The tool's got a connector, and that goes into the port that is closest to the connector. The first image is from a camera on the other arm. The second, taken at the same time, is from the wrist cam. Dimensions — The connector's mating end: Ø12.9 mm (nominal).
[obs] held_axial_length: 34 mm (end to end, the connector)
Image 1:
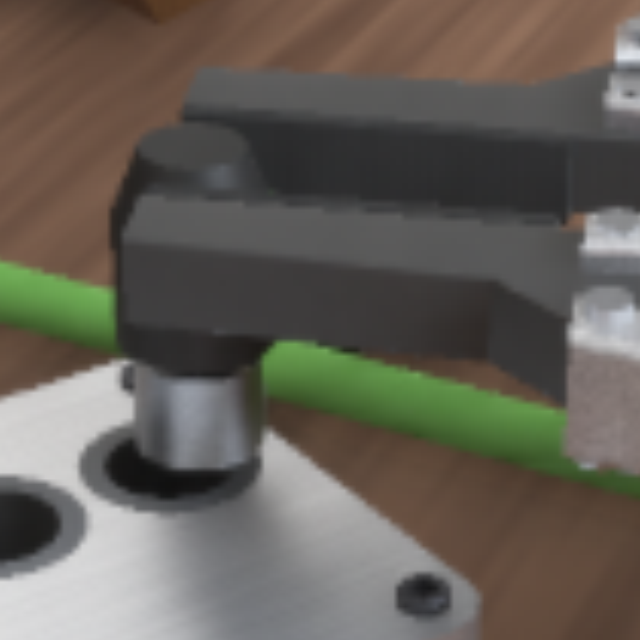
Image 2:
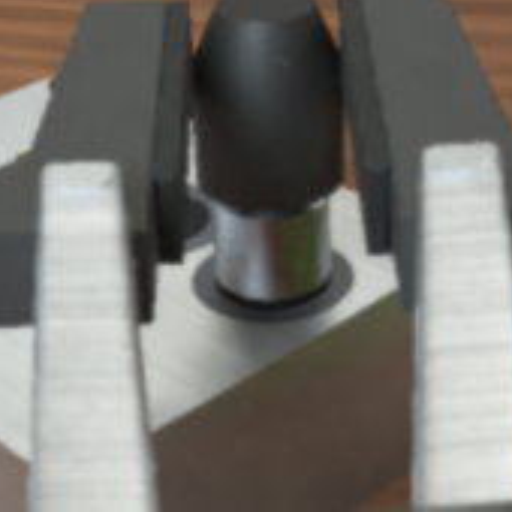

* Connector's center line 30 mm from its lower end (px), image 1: [193, 188]
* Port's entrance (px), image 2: [273, 278]
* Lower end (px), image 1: [200, 454]
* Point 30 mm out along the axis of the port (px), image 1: [161, 201]
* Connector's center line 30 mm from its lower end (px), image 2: [266, 42]
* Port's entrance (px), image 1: [170, 464]
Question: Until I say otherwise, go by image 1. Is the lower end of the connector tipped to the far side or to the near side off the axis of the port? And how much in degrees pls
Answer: Near side, 1°
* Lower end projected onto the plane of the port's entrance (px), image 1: [201, 466]
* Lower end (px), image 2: [273, 282]
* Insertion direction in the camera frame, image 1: [-0.06, 0.85, 0.53]
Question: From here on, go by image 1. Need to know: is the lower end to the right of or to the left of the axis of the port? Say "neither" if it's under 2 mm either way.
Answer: Right
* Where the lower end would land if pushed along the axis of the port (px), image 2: [273, 293]
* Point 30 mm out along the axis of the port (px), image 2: [262, 43]
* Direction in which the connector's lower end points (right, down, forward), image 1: [-0.06, 0.85, 0.52]
